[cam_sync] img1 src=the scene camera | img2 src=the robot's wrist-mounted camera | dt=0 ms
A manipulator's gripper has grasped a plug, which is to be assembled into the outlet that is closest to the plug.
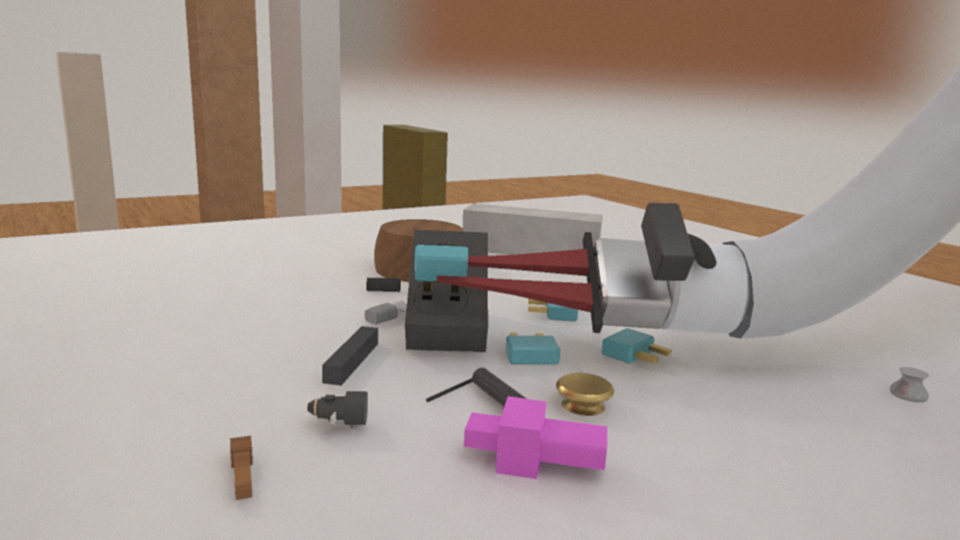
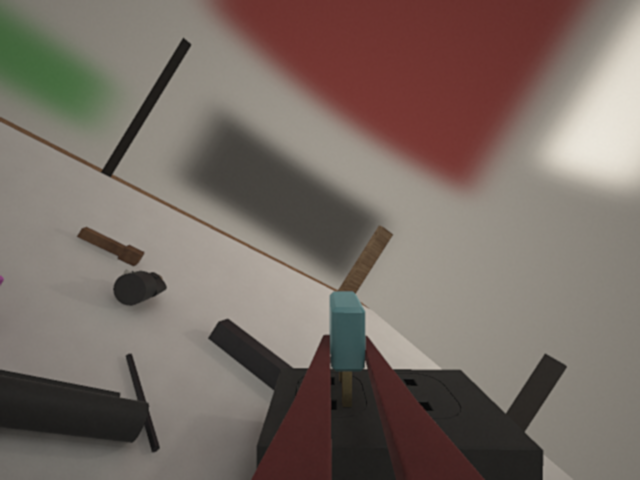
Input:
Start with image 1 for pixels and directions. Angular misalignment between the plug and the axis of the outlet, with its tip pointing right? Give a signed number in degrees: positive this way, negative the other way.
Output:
0

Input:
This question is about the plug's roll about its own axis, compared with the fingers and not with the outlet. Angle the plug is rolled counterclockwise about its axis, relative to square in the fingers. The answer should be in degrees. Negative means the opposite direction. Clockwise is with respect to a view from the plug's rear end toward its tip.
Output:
1

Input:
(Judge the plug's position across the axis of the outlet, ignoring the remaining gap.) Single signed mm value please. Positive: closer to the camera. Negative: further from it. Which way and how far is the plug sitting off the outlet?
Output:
-7.3

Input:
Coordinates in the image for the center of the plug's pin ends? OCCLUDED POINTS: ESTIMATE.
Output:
[441, 290]

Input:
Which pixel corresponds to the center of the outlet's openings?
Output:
[440, 297]

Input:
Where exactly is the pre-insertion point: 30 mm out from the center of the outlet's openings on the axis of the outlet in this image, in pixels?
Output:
[441, 272]

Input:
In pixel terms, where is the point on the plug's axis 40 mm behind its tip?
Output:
[441, 256]

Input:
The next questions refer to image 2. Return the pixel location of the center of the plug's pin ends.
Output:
[344, 391]

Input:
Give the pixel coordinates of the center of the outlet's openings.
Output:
[330, 391]

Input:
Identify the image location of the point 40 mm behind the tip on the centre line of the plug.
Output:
[345, 309]

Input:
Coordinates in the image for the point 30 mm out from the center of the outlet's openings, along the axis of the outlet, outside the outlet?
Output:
[330, 330]

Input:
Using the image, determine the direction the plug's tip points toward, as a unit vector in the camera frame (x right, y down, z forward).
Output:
[0.00, 1.00, 0.01]

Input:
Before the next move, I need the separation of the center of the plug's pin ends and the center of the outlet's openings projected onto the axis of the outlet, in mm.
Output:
0.2 mm

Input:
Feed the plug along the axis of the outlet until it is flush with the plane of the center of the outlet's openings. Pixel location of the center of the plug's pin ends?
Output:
[344, 391]

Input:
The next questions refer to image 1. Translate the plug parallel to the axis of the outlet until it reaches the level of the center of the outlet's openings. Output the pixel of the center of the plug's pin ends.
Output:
[441, 290]
